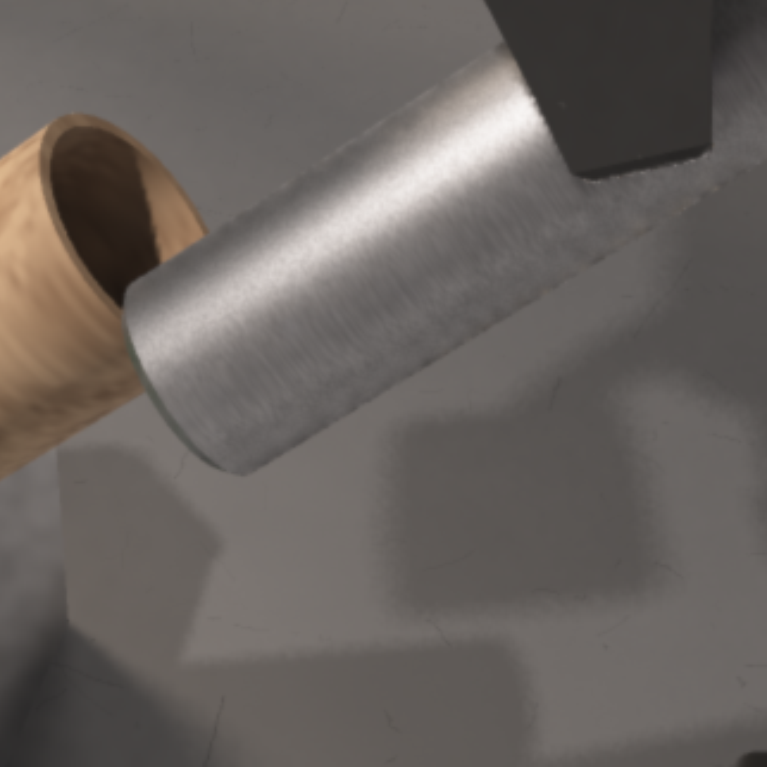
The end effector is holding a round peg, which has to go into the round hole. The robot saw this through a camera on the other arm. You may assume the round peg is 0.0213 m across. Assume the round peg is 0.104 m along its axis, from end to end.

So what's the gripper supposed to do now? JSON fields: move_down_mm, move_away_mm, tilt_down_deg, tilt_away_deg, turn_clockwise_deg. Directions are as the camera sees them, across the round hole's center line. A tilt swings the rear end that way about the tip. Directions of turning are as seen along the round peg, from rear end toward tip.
{"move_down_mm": -15.0, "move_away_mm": 14.4, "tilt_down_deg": 0, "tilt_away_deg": -11, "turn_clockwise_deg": 0}
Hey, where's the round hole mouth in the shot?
(138, 232)
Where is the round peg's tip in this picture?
(181, 384)
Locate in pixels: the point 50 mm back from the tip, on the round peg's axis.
(635, 98)
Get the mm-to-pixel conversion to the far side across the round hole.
4.6
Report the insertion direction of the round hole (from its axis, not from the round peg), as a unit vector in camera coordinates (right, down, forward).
[-0.78, 0.50, 0.39]
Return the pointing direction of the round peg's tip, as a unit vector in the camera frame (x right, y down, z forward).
[-0.82, 0.53, 0.21]
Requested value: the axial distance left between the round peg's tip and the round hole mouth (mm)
2.8 mm
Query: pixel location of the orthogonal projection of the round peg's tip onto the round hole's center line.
(158, 218)
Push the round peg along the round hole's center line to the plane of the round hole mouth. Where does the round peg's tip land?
(159, 397)
